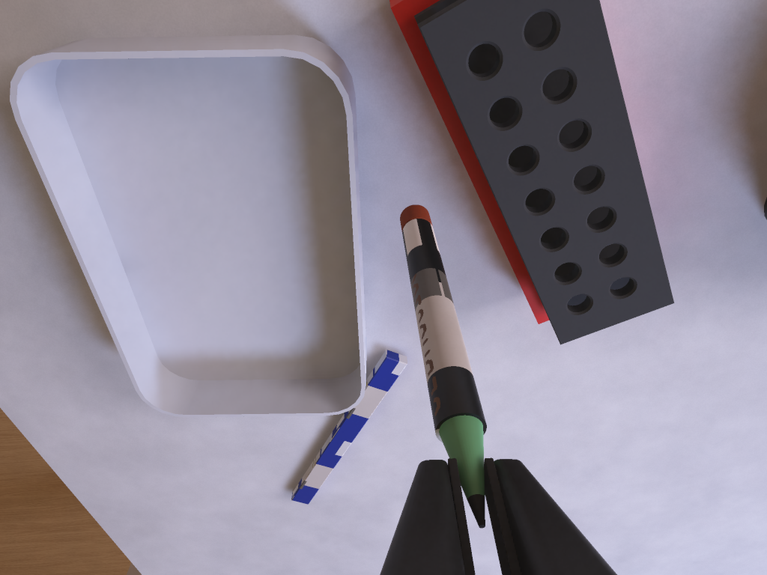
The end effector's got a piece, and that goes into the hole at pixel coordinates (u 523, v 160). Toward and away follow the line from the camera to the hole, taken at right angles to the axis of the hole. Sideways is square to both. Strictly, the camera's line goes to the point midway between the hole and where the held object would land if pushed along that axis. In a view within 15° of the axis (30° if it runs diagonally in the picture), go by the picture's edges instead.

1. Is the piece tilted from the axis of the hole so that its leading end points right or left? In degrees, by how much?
Left, 2°

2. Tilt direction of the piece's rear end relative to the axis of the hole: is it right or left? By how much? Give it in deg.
Right, 2°

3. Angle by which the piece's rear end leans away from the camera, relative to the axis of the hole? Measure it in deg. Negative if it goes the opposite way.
1
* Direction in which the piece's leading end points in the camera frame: [-0.05, -0.59, 0.81]
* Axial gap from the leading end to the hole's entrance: 29.7 mm
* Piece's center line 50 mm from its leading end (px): (434, 307)
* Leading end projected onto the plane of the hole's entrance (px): (410, 180)
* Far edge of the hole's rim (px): (526, 172)

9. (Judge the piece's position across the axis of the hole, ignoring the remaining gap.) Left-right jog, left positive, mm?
-42.4 mm

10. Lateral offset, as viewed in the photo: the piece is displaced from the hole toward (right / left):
Left
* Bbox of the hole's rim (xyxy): [509, 146, 537, 173]
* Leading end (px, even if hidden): (414, 216)
